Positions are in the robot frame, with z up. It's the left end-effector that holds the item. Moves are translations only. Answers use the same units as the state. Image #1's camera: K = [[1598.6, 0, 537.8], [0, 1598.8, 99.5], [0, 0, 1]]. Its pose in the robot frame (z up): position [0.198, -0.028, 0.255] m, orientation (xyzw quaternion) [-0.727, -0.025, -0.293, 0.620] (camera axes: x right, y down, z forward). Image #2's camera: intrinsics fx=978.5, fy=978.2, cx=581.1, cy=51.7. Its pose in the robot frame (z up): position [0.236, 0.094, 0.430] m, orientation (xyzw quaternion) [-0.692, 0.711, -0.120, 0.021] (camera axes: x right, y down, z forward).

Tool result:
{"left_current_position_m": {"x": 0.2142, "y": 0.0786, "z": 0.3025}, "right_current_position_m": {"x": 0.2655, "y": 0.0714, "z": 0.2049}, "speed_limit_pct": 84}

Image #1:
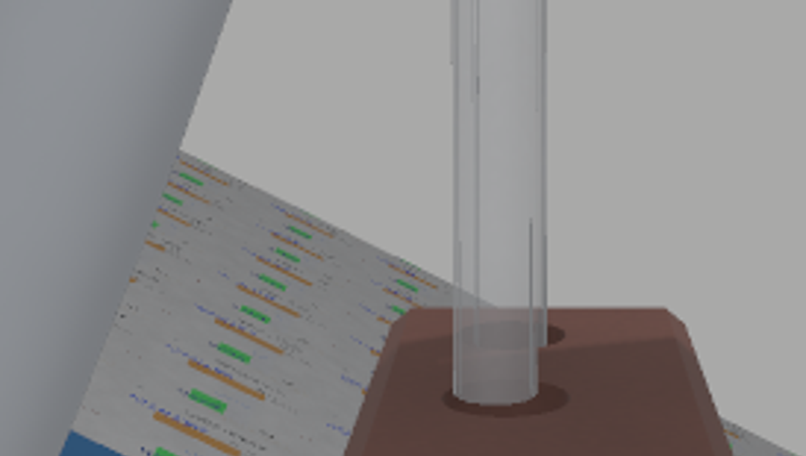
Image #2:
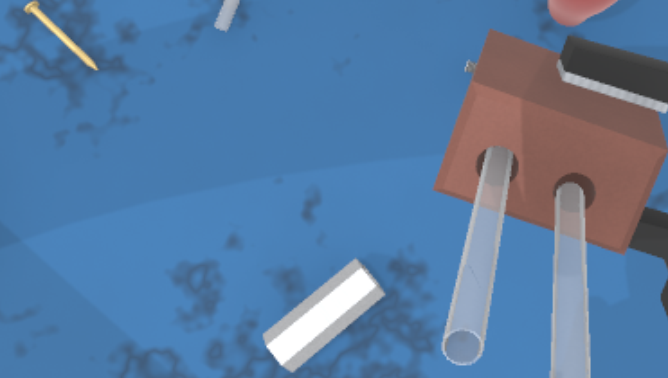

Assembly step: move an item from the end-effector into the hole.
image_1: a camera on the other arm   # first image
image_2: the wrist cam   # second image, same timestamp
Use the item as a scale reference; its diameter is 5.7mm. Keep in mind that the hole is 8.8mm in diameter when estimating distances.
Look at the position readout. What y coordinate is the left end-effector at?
0.0786
